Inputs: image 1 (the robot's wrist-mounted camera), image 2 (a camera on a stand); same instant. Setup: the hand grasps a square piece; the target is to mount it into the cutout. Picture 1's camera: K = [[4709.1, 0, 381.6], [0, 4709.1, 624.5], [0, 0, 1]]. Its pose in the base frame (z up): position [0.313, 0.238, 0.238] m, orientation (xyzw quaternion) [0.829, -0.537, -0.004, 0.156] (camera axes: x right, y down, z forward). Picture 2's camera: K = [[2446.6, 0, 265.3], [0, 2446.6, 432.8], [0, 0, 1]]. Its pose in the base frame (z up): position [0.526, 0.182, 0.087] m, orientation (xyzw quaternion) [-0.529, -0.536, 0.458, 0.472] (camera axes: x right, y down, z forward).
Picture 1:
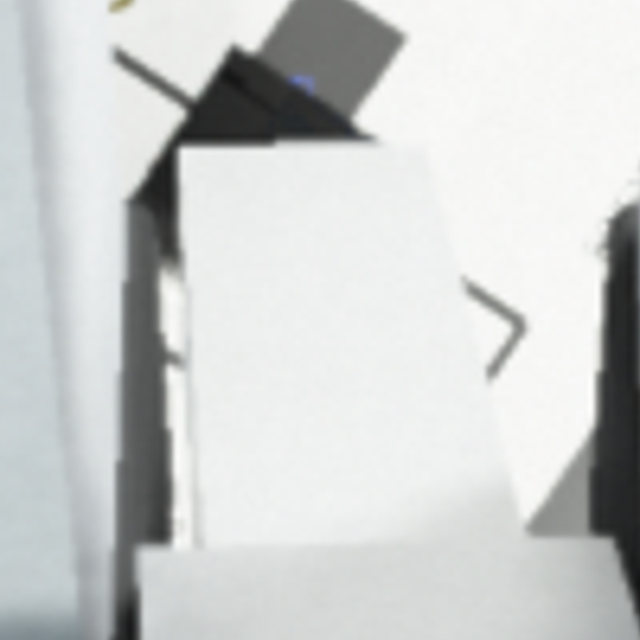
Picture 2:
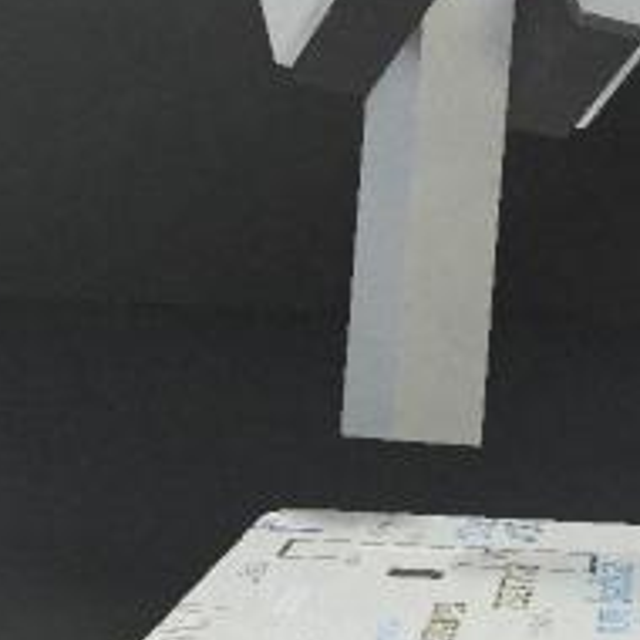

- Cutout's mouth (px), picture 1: (265, 211)
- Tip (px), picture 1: (304, 264)
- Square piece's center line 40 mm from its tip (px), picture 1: (355, 613)
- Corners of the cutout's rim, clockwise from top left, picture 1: (233, 45), (430, 176), (296, 374), (98, 246)
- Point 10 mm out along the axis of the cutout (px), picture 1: (299, 255)
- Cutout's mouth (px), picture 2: (406, 558)
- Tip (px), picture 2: (410, 440)
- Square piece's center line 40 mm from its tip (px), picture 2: (441, 26)
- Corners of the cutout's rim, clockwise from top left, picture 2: (360, 546), (463, 551), (455, 570), (348, 565)
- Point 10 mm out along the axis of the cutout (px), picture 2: (409, 456)
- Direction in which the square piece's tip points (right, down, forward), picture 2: [-0.08, 1.00, 0.01]
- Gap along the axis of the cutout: 11.6 mm
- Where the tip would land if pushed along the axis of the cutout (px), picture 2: (406, 558)
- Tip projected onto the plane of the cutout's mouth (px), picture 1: (264, 212)
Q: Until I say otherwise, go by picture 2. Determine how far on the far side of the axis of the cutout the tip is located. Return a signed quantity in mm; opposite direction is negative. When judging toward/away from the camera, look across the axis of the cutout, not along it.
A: 0.1
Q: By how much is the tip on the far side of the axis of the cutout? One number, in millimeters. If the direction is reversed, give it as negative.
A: 0.1
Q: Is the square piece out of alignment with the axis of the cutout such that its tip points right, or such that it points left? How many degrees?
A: Left, 2.7°
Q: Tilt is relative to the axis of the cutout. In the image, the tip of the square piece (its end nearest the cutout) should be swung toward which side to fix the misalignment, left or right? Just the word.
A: right
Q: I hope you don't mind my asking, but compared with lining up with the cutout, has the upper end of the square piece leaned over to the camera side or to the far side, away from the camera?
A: Far side
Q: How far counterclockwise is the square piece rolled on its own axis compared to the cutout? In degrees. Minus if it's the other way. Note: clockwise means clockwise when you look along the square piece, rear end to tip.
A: 35.6
